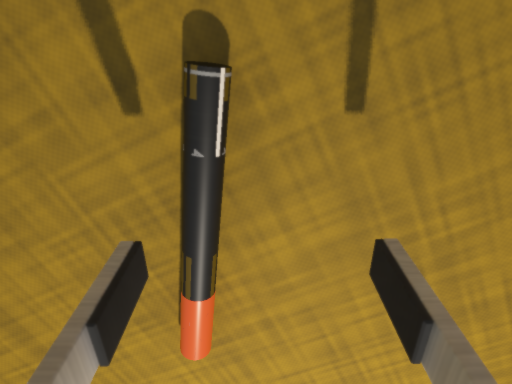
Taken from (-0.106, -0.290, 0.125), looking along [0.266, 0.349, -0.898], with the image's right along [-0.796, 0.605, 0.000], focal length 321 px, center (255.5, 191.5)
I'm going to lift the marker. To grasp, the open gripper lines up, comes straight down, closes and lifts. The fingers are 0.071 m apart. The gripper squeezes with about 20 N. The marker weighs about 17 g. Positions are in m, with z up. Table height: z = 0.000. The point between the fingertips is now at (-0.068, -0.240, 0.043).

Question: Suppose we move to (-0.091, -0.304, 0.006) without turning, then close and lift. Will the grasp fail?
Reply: Yes

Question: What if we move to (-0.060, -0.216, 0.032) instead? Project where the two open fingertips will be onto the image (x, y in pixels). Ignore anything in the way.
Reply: (184, 291) and (372, 289)

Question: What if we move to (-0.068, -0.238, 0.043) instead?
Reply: (149, 263) and (373, 260)

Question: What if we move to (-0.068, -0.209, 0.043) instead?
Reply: (209, 314) and (413, 312)

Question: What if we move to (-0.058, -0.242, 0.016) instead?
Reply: (145, 225) and (323, 223)

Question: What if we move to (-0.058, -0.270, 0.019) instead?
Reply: (84, 176) and (282, 174)

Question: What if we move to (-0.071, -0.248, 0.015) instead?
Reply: (158, 196) and (343, 194)
